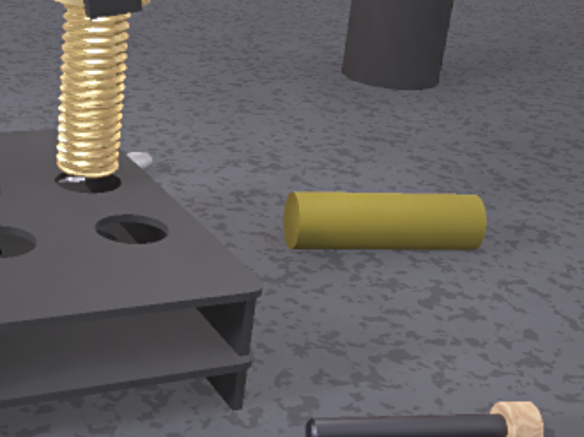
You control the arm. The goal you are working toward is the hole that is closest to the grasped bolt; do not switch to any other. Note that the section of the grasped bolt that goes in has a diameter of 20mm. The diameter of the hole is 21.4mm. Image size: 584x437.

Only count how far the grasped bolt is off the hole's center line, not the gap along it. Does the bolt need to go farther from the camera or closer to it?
Closer to the camera, by 2.5 mm.
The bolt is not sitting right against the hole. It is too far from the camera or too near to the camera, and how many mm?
Too far from the camera, by 2.5 mm.
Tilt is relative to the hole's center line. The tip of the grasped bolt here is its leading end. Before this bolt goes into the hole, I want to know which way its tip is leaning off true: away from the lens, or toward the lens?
Away from the lens
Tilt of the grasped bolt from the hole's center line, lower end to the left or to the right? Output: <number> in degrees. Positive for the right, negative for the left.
-1
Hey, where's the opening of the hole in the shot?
(88, 181)
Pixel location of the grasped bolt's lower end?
(87, 166)
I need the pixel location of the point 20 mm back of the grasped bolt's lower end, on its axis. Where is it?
(91, 107)
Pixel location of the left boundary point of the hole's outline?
(54, 179)
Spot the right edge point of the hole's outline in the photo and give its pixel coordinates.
(122, 182)
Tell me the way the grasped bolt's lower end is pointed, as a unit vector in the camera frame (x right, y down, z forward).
[-0.08, 0.88, 0.47]
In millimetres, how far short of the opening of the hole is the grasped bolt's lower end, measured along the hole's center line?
3.9 mm
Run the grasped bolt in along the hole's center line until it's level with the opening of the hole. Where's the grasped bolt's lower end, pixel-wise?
(86, 178)
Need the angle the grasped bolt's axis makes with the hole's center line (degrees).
3
